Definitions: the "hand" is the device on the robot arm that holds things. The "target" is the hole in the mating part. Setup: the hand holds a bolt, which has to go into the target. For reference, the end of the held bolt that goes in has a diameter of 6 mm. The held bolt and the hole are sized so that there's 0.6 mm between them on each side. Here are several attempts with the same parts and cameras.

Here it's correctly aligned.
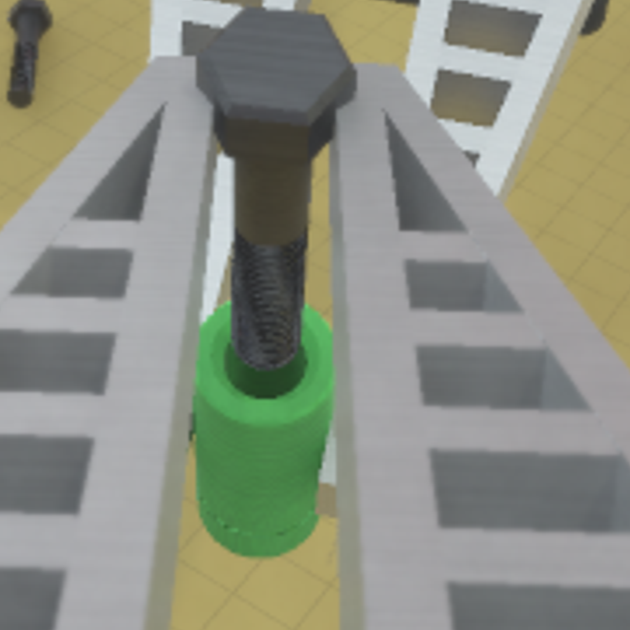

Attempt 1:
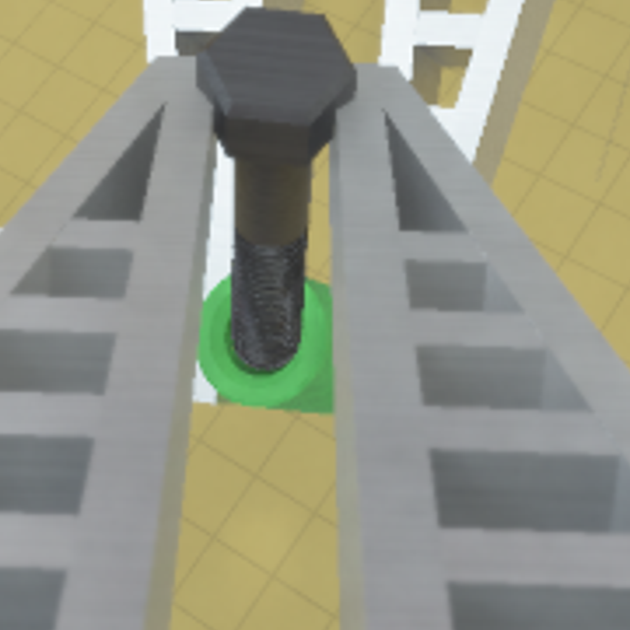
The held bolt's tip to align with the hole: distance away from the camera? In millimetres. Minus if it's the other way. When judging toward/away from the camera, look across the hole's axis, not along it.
4
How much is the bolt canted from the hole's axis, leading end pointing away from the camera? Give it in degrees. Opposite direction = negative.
15
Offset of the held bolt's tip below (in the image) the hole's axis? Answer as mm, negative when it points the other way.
0

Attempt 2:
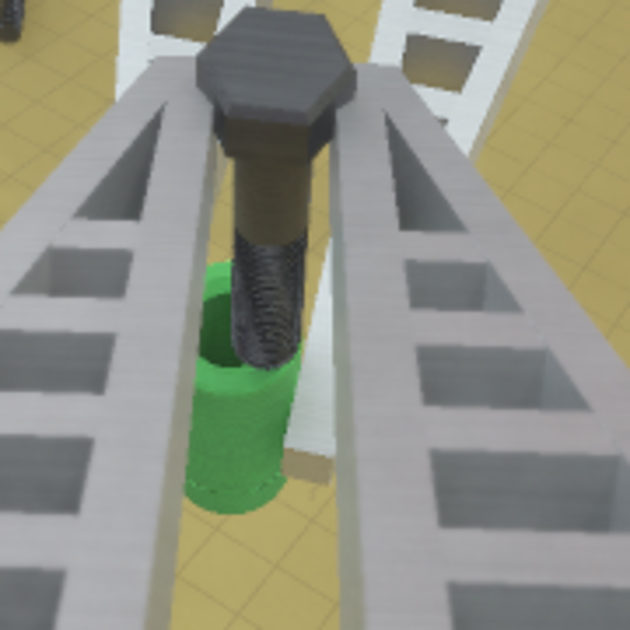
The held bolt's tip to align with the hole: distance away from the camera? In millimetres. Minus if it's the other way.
3
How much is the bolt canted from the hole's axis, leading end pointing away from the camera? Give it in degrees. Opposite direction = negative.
-3
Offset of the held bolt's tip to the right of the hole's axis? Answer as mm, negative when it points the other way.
3

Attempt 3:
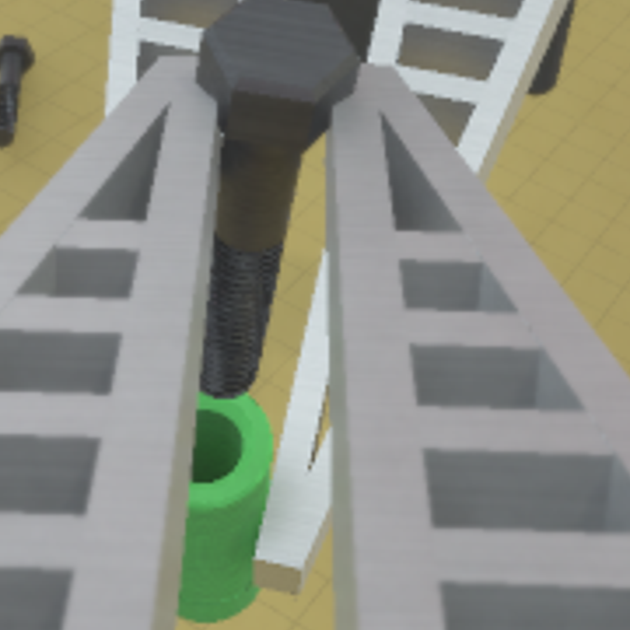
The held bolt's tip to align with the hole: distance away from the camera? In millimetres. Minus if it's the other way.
2
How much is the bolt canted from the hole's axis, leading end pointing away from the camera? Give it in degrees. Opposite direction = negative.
-7
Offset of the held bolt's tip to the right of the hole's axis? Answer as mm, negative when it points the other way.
2
